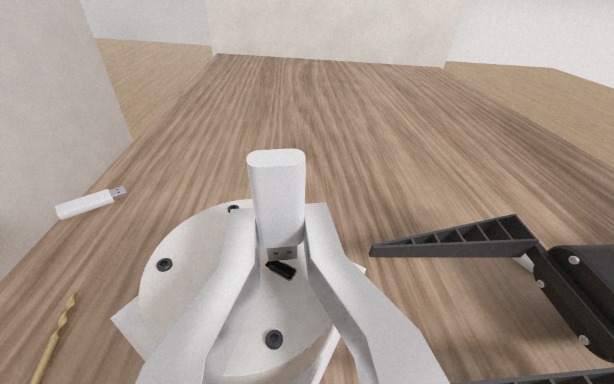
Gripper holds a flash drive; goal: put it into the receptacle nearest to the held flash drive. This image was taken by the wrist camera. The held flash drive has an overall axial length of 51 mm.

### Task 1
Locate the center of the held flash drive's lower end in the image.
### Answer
(282, 255)
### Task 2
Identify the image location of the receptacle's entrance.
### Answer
(280, 268)
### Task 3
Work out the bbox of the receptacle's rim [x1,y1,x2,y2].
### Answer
[264, 257, 296, 280]
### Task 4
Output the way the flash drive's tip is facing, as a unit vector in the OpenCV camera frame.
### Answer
[-0.03, 0.71, 0.70]
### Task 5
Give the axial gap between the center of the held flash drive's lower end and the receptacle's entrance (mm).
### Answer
3.7
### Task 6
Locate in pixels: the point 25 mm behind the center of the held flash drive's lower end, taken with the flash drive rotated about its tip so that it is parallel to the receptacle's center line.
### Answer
(283, 212)
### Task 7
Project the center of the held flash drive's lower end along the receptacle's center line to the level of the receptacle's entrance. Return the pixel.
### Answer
(282, 261)
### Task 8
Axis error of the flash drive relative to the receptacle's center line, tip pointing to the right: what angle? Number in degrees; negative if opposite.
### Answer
3
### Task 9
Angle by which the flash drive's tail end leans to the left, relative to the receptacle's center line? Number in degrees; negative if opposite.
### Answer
3
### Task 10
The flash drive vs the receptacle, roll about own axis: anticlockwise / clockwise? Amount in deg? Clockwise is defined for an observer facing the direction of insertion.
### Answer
38° anticlockwise
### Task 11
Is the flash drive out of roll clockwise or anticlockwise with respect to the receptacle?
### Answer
Anticlockwise
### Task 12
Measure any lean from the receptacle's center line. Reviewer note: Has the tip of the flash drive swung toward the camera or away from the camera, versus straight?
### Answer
The tip has swung 6° away from the camera.
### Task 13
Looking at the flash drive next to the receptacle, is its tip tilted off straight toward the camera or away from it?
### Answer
Its tip is tilted off away from the camera.
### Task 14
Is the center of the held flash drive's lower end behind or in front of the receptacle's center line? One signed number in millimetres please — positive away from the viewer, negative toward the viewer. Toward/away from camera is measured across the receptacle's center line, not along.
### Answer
3.5
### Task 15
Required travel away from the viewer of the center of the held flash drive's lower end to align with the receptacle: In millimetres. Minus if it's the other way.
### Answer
-3.5
